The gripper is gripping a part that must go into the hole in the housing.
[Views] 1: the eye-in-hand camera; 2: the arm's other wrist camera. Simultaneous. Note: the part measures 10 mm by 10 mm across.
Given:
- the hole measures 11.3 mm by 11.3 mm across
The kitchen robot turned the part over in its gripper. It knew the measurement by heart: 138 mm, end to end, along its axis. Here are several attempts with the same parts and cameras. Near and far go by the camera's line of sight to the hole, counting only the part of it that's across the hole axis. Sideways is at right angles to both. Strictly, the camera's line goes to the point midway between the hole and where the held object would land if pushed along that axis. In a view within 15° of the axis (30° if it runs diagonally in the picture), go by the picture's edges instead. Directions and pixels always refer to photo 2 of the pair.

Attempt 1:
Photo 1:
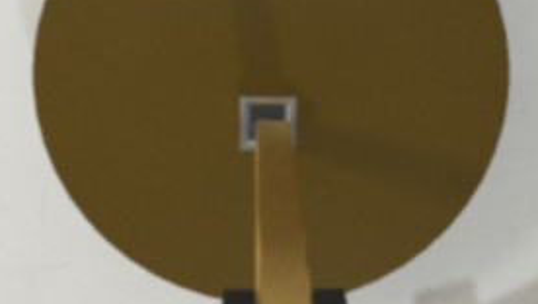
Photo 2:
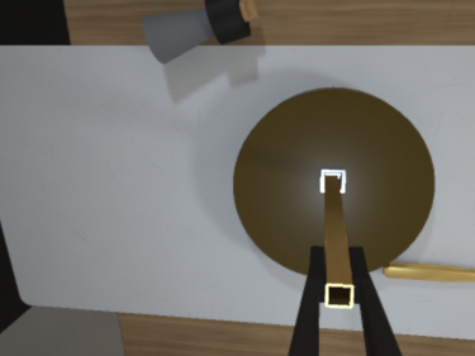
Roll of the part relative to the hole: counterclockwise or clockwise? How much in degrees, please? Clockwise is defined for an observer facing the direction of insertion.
1° clockwise

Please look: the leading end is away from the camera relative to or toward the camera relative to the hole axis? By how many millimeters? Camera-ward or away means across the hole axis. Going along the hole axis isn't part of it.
1.9 mm toward

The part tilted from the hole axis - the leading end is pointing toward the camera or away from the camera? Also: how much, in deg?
0°

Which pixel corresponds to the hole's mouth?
(333, 181)

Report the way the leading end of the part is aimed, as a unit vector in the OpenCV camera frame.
[0.11, -0.33, 0.94]

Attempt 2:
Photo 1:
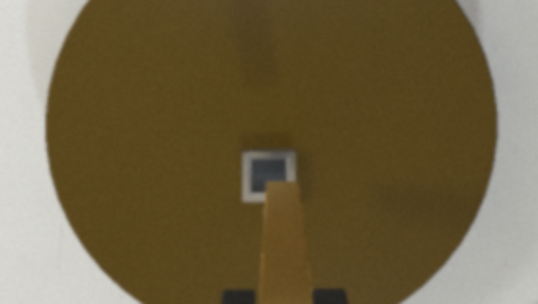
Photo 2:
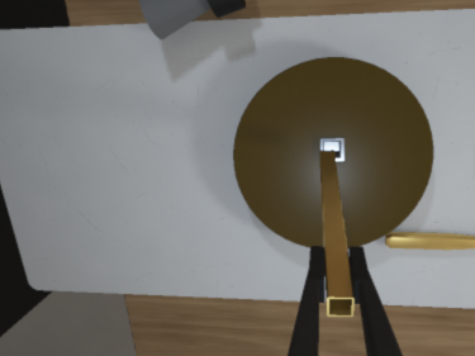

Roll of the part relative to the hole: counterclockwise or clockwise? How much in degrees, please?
0°

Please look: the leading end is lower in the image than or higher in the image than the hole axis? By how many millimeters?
0.5 mm lower

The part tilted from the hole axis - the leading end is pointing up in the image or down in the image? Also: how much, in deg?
10° up

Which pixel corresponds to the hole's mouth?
(332, 149)

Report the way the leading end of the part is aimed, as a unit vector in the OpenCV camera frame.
[0.08, -0.49, 0.87]

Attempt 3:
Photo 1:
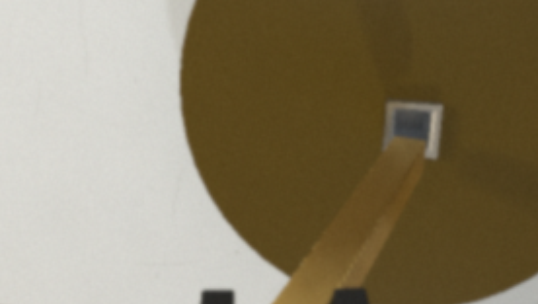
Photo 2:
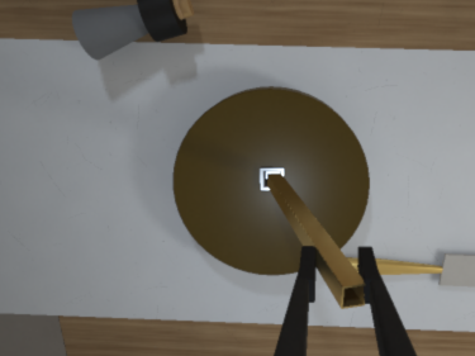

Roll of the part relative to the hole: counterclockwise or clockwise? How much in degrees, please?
0°

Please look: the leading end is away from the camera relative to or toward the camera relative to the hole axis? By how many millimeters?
3.9 mm toward

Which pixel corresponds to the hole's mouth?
(272, 179)

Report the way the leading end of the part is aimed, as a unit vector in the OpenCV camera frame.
[-0.22, -0.35, 0.91]

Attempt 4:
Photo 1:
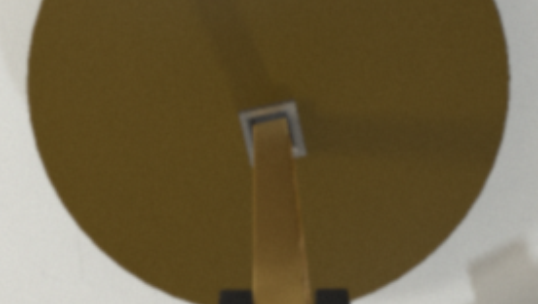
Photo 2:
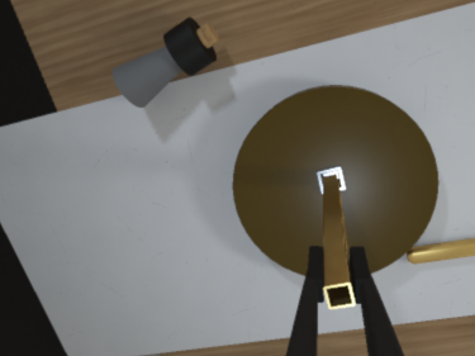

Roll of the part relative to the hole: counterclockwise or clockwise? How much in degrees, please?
0°

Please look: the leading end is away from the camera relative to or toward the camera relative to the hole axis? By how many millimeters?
0.1 mm toward

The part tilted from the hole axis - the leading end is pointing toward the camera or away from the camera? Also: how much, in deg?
0°

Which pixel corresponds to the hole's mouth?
(331, 180)

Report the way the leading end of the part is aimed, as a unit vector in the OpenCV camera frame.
[0.11, -0.34, 0.94]

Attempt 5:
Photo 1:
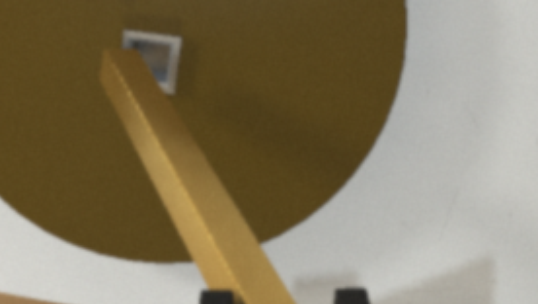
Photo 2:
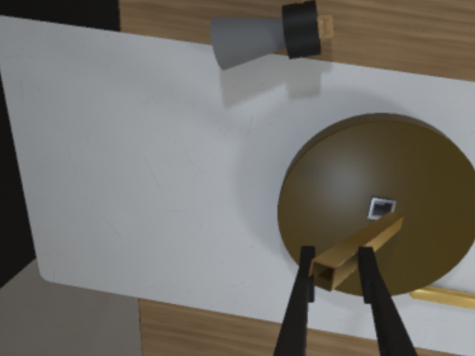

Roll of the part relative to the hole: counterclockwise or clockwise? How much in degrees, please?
0°

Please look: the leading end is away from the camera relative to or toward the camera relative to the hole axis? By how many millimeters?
3.2 mm away

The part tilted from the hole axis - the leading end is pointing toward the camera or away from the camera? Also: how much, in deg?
25° away

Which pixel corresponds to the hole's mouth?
(381, 209)

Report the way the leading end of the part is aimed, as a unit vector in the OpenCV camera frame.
[0.47, -0.09, 0.88]

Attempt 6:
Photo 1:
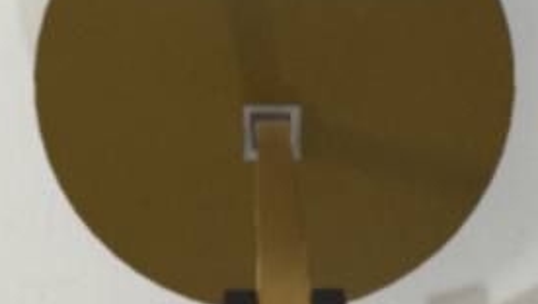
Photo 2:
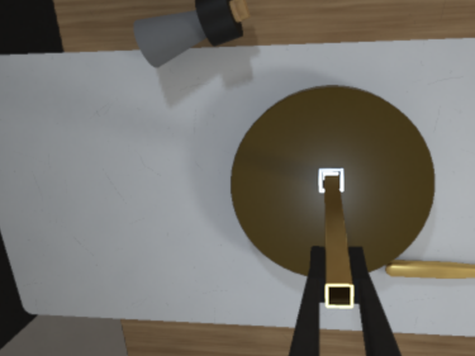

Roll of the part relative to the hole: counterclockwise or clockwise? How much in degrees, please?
0°

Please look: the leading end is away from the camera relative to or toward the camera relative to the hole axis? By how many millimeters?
0.0 mm

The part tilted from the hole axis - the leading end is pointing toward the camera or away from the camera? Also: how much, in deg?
0°

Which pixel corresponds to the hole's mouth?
(331, 180)

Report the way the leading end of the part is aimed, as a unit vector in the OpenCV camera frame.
[0.11, -0.33, 0.94]
